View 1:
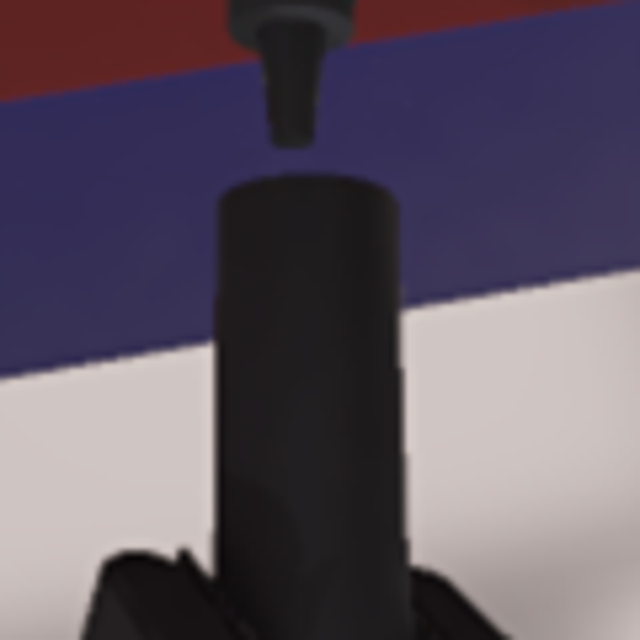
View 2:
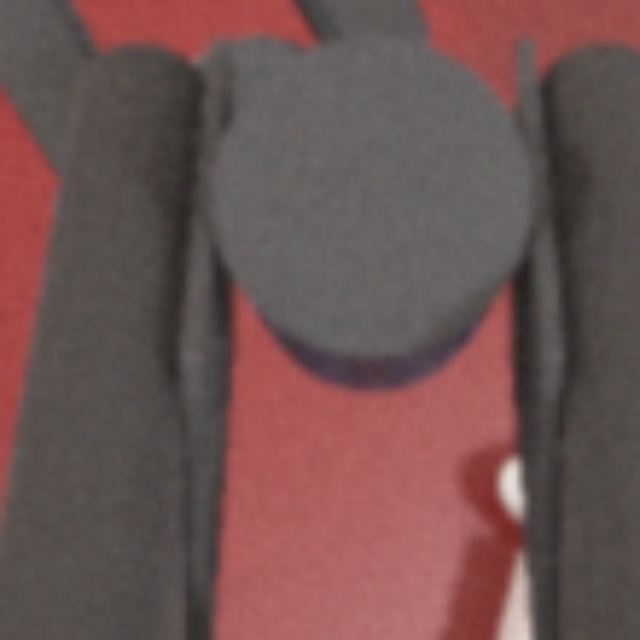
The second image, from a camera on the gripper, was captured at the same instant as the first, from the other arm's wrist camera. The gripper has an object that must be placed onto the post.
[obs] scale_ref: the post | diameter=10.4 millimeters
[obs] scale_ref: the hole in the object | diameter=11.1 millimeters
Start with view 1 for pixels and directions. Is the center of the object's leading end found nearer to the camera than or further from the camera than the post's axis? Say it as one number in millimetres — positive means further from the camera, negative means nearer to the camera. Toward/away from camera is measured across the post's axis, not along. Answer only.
13
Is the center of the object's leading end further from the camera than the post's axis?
yes
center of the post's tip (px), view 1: [292, 142]
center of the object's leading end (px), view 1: [307, 201]
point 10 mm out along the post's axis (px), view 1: [293, 278]
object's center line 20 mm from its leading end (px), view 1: [309, 457]
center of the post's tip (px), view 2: [247, 94]
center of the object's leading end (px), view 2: [372, 272]
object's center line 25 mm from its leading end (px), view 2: [372, 242]
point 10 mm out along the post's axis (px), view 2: [241, 74]
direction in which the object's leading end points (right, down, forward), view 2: [0.00, 0.14, 0.99]
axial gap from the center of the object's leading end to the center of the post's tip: 0 mm
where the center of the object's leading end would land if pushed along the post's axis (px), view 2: [372, 273]
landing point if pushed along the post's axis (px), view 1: [307, 199]
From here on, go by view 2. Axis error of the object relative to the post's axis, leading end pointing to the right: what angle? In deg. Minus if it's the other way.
0
